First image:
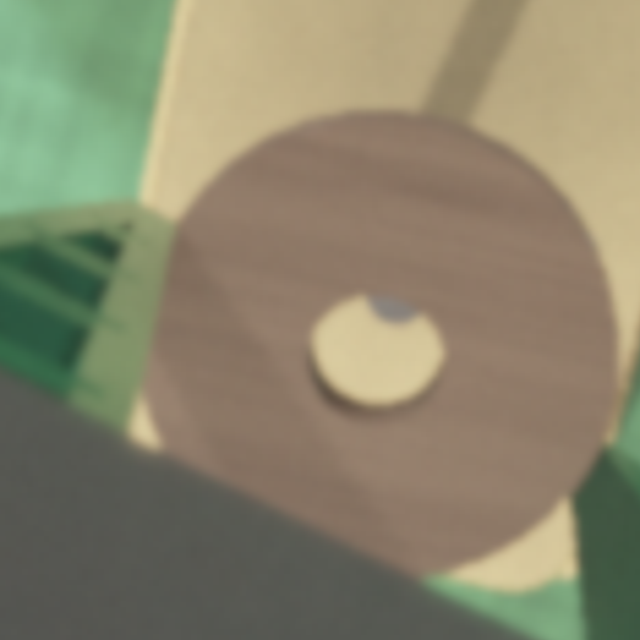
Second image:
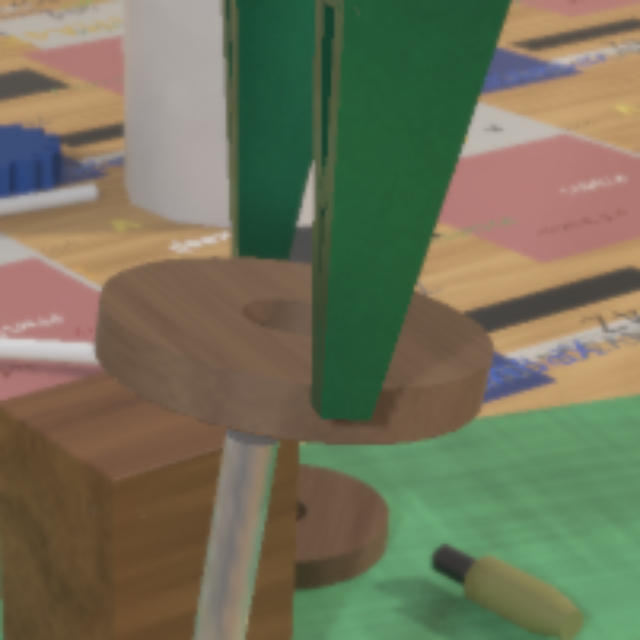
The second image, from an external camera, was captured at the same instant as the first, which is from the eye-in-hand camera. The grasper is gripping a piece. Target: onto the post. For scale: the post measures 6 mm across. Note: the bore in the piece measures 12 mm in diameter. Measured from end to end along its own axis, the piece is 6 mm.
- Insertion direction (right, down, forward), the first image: [0.11, -0.34, 0.93]
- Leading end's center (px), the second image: (286, 371)
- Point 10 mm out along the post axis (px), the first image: (392, 325)
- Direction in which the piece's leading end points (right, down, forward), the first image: [0.11, -0.34, 0.93]
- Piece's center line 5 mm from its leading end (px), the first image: (376, 357)
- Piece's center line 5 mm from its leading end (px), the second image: (294, 328)

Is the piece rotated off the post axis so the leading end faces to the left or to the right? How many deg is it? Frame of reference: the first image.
0°
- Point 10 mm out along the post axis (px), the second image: (266, 350)
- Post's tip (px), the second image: (252, 435)
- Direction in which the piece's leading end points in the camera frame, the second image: [-0.10, 0.88, 0.47]
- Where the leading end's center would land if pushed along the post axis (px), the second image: (275, 437)
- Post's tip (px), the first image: (396, 295)
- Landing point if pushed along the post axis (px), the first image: (382, 317)

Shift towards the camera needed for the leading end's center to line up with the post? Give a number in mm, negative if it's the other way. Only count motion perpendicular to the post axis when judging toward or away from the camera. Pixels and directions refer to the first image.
2

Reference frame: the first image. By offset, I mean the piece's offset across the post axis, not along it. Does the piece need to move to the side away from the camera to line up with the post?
No
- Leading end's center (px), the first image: (378, 341)

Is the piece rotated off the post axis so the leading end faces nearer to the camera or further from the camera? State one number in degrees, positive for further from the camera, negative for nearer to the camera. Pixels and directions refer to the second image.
0

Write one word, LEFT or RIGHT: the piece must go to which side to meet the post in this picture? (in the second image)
LEFT

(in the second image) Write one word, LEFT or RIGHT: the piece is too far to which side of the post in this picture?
RIGHT
